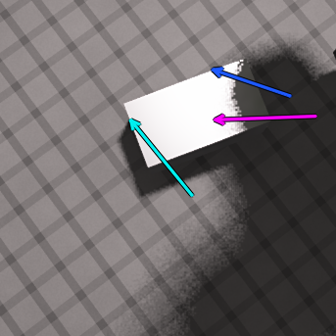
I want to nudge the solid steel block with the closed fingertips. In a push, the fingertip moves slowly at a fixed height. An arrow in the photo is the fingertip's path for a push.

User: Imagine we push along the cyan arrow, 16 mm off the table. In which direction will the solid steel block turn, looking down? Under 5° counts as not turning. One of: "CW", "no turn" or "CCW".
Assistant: CW
